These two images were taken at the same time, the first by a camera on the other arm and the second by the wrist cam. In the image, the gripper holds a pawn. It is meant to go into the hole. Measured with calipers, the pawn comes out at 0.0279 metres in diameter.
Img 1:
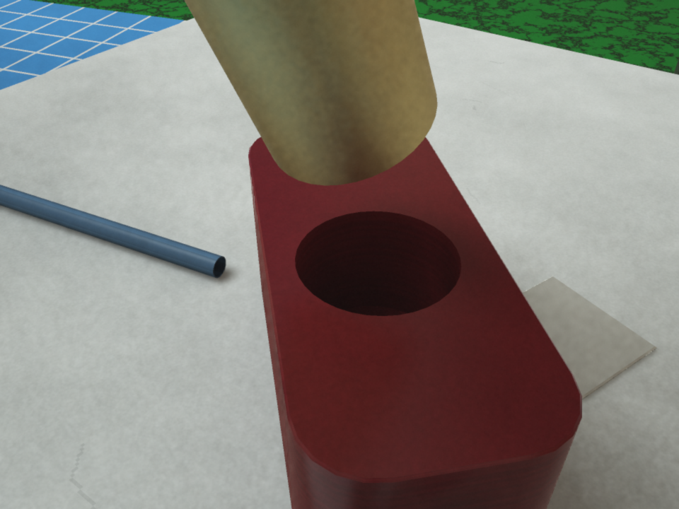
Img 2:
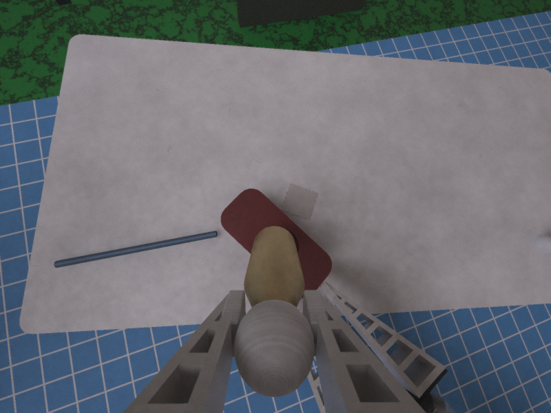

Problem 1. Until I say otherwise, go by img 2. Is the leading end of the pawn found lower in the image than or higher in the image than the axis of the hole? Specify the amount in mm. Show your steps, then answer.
Leading end at [274, 245], hole at [280, 246]
Gap along the axis ≈ 23.9 mm
Pushed straight in, it lands at [271, 244]
Its miss has a component of 2.1 px up in the image
Scale that way ≈ 1.29 px/mm
Offset = 2.1 / 1.29 = 1.6 mm
Final answer: Higher, 1.6 mm
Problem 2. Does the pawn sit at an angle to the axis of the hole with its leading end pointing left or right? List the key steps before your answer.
Leading end at [274, 245]
50 mm back along its center line: [274, 294]
If it were straight, that would be at [285, 248]
The difference has a component of 9.7 px left
At about 2.31 px/mm, that's 9.7 / 2.31 = 4.2 mm
Its back end leans asin(4.2 / 50) = 5° that way, so its leading end points right
Final answer: Right
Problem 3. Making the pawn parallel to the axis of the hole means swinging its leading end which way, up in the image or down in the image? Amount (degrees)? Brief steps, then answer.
Leading end at [274, 245]
50 mm back along its center line: [274, 294]
If it were straight, that would be at [285, 248]
The difference has a component of 46.8 px down in the image
At about 2.42 px/mm, that's 46.8 / 2.42 = 19.3 mm
Its back end leans asin(19.3 / 50) = 23° that way, so its leading end points up in the image
Final answer: Down, 23°
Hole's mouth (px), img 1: [377, 258]
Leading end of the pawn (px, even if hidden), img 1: [351, 120]
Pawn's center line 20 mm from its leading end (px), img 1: [309, 14]
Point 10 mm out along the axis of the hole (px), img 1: [380, 211]
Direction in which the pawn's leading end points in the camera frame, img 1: [0.30, 0.55, 0.78]
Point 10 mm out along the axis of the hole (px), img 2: [282, 247]
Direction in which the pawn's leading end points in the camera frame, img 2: [-0.01, -0.22, 0.97]
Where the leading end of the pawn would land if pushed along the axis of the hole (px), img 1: [349, 239]
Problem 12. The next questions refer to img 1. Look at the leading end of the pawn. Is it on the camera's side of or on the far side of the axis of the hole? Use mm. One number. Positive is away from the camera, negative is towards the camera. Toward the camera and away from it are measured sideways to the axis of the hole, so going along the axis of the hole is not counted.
5.4
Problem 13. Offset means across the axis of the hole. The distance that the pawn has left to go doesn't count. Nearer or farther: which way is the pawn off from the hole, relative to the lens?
Farther
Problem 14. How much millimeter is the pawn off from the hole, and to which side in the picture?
5.1 mm to the left
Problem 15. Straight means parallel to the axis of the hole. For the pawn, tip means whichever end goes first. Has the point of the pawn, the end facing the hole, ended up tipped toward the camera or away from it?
Away from it
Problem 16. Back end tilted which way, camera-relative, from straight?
Toward the camera.
